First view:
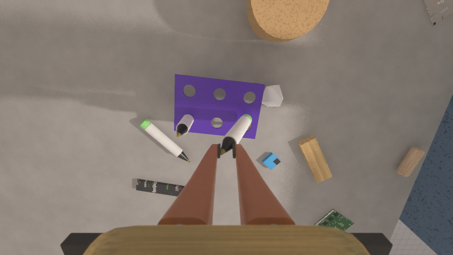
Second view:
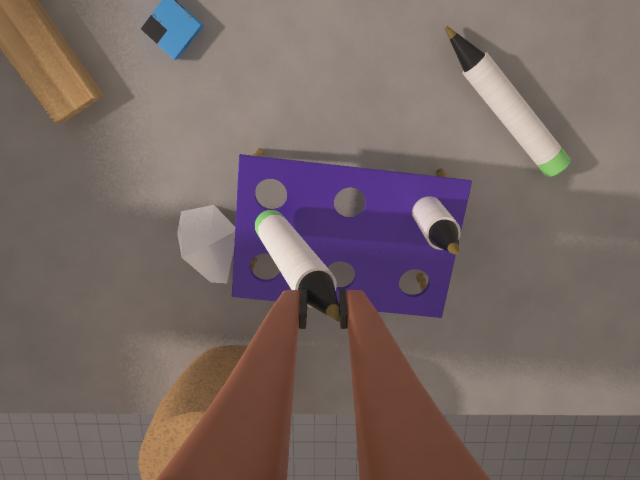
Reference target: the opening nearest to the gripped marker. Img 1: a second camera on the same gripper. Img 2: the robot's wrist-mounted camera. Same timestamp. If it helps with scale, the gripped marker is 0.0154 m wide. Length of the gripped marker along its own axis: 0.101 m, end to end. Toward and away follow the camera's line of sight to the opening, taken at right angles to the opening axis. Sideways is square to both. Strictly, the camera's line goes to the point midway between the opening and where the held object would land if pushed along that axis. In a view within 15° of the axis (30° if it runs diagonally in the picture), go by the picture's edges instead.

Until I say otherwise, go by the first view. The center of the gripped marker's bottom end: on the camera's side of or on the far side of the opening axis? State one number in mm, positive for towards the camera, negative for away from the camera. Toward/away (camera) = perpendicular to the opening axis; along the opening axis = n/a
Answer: 12

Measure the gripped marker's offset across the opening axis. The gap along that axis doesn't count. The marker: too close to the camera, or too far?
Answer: Too close

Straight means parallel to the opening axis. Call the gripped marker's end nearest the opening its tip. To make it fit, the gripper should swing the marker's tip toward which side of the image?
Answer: Left

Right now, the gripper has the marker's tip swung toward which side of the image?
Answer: Right

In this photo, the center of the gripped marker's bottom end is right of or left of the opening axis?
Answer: right

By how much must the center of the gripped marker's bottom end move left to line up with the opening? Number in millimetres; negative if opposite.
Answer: 4

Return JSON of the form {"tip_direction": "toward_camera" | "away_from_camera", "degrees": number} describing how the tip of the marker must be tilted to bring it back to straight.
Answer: {"tip_direction": "toward_camera", "degrees": 6}

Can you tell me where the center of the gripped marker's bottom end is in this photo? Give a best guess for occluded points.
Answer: (246, 119)

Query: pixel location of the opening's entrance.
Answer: (245, 126)

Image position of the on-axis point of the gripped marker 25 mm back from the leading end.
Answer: (241, 125)

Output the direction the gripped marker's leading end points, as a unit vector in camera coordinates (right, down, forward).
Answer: [0.31, -0.33, 0.89]

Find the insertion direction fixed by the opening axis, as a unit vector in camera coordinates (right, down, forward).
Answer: [0.00, -0.35, 0.94]

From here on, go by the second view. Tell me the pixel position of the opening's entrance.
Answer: (270, 194)

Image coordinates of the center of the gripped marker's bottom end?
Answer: (269, 224)

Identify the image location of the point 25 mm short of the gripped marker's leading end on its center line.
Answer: (281, 240)

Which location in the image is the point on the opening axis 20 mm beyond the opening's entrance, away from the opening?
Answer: (266, 205)

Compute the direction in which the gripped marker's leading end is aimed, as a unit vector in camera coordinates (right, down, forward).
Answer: [-0.31, -0.33, 0.89]

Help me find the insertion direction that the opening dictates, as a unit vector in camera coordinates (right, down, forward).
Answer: [0.00, -0.35, 0.94]

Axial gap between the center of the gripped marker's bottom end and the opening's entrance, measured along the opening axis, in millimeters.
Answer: 9 mm

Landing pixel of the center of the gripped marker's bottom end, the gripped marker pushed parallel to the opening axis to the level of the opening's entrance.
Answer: (271, 218)

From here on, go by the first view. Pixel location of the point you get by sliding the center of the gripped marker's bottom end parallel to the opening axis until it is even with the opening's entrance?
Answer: (245, 117)

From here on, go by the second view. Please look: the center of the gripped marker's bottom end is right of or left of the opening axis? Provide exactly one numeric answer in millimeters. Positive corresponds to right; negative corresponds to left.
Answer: 4

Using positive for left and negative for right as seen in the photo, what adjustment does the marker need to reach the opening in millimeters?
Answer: +4 mm

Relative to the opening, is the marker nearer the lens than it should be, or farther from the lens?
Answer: Farther

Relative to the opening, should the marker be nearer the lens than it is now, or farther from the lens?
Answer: Nearer
